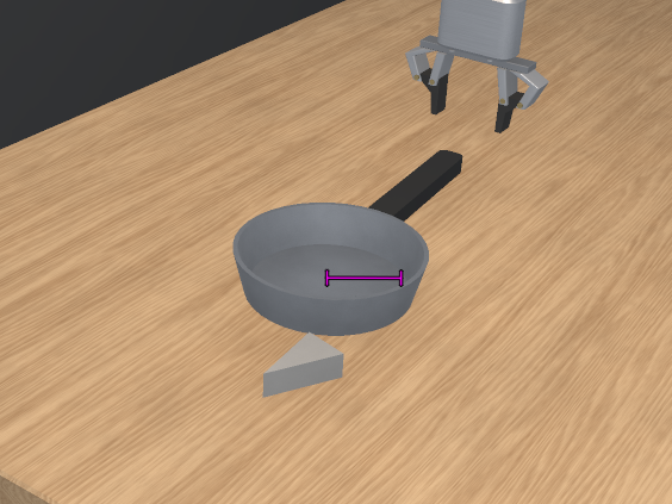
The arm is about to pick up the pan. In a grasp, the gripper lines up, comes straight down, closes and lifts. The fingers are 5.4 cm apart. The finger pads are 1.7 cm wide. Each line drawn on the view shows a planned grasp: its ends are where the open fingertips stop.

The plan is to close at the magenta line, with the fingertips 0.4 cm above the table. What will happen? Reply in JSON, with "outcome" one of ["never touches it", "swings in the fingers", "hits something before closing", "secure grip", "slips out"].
{"outcome": "hits something before closing"}
